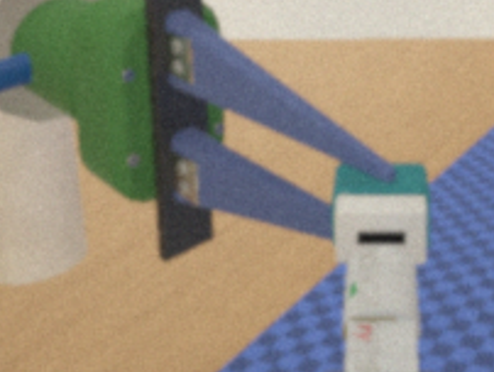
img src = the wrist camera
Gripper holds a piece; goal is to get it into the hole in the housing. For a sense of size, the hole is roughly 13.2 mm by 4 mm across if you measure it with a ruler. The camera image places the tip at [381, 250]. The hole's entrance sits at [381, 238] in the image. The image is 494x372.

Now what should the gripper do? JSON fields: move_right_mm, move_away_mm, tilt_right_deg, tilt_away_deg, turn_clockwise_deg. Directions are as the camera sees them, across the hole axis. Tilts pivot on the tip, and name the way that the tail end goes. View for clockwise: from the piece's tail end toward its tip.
{"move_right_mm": 0.0, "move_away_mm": 0.0, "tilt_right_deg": 0, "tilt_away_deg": 0, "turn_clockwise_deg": 0}

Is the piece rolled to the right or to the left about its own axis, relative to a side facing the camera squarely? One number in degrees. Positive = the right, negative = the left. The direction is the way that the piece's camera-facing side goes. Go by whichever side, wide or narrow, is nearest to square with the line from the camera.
0.0

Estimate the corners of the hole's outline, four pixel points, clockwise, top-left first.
[356, 231], [405, 231], [405, 245], [356, 244]

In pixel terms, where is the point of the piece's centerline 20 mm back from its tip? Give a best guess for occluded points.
[381, 300]

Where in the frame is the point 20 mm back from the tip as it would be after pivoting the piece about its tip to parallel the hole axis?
[381, 300]

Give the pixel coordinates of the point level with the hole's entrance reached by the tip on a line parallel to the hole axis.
[381, 238]
